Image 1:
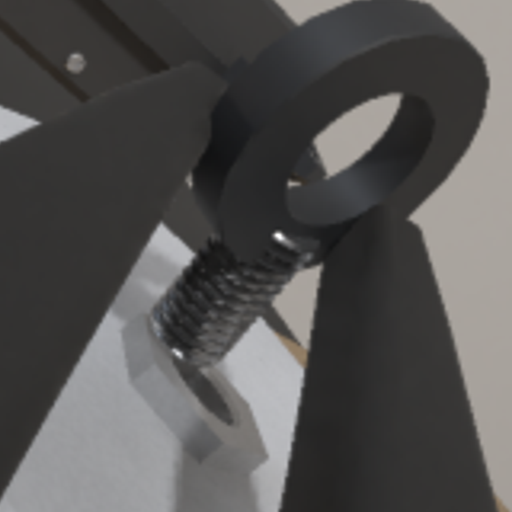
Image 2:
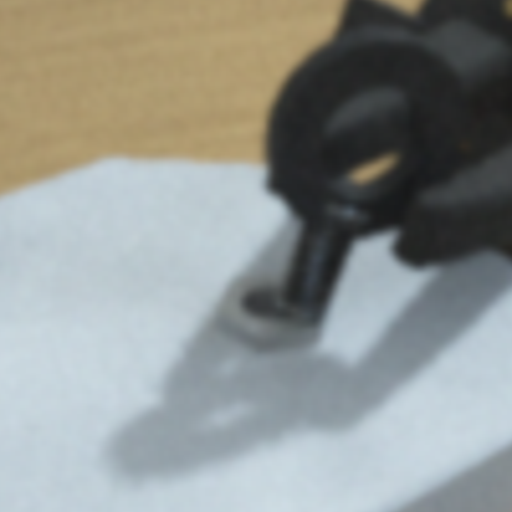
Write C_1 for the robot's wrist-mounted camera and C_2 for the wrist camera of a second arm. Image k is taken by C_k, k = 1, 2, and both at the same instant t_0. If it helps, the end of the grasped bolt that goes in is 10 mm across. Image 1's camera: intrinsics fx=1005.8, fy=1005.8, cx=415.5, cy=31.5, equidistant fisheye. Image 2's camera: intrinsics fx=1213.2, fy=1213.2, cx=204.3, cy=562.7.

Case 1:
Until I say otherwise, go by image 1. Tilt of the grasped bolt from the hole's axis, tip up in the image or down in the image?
Down
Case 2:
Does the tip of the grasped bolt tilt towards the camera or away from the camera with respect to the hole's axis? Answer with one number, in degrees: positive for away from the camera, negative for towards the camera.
17
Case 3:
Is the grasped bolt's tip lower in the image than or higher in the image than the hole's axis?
Higher
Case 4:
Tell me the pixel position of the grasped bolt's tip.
(184, 336)
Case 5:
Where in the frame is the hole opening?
(205, 385)
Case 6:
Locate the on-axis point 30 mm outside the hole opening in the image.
(408, 216)
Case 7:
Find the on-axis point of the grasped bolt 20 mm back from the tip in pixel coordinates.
(289, 211)
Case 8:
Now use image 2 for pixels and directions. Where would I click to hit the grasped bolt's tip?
(300, 304)
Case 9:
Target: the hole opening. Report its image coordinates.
(274, 302)
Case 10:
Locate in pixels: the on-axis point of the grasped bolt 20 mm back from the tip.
(342, 196)
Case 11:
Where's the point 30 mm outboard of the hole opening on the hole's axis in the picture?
(279, 138)
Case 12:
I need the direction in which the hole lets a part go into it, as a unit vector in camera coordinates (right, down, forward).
[0.02, 0.72, 0.70]
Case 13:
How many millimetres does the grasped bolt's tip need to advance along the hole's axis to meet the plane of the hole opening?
2.0 mm
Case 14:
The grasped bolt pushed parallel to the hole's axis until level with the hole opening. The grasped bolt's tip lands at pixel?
(300, 314)
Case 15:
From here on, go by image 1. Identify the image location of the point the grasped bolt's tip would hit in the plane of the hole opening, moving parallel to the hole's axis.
(172, 347)
